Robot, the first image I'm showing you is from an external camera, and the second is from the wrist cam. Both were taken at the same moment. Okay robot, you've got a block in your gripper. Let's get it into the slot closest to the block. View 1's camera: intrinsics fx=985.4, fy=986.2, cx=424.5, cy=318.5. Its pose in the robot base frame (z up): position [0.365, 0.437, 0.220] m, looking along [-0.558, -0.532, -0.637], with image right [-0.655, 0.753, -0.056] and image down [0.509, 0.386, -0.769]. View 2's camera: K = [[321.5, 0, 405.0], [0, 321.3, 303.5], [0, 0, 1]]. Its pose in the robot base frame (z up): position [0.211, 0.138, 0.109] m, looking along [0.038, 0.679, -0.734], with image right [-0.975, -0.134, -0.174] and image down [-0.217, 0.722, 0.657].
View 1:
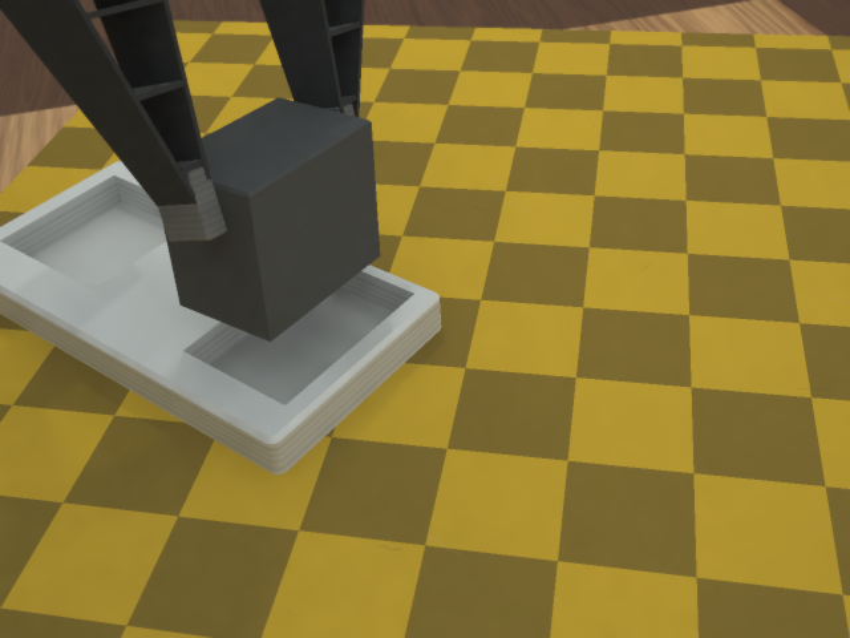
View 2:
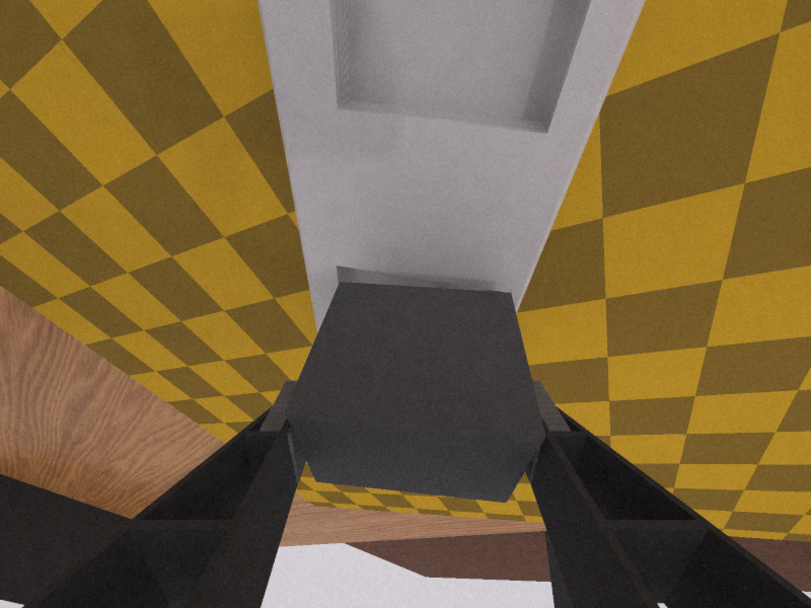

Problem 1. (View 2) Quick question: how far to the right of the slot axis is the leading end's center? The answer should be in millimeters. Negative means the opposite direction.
2.8
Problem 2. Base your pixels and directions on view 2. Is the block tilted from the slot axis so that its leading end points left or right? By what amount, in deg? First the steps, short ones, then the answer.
Leading end at (421, 325)
50 mm back along its center line: (409, 463)
If it were straight, that would be at (395, 462)
The difference has a component of 14.3 px right
At about 3.92 px/mm, that's 14.3 / 3.92 = 3.6 mm
Its back end leans asin(3.6 / 50) = 4° that way, so its leading end points left
=> left, 4°
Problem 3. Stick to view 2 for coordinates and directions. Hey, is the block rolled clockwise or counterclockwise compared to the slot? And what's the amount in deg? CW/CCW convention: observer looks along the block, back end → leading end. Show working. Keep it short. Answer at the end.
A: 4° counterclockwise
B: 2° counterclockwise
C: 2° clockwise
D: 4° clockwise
Across its leading end, its midline runs from (349, 320) to (497, 331)
Matched to the slot, that would run from (348, 317) to (495, 334)
So it's rolled about 4° counterclockwise
=> A
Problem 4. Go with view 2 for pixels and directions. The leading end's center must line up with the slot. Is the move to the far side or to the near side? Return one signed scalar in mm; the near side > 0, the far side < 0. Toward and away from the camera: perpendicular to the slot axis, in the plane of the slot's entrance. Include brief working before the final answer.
View 2: leading end at (421, 325), slot at (415, 321)
View 1: leading end at (283, 282), slot at (301, 321)
Let g be the gap along the axis, d the offset away from view 2's camera, and s the offset to the right in view 2
s ≈ 2.8 mm
In view 2 it looks 0.9 mm out along the axis: 0.71 g + 0.7 d - 0.01 s = 0.9
In view 1 it looks 13.7 mm out along the axis: 0.78 g - 0.49 d + 0.39 s = 13.7
Solving: g = 10.4 mm, d = -9.2 mm
=> -9.2
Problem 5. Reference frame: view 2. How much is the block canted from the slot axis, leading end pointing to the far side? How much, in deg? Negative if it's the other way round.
2
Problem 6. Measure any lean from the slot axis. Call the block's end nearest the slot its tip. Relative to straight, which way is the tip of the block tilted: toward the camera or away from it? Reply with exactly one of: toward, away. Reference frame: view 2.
away
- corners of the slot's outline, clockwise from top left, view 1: (182, 350), (315, 251), (414, 293), (285, 405)
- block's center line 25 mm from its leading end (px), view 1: (274, 215)
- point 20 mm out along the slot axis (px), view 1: (293, 272)
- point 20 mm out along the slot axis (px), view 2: (407, 359)
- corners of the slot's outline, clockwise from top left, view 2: (336, 265), (508, 292), (480, 368), (344, 343)
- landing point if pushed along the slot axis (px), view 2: (425, 307)
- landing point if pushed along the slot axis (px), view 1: (288, 306)
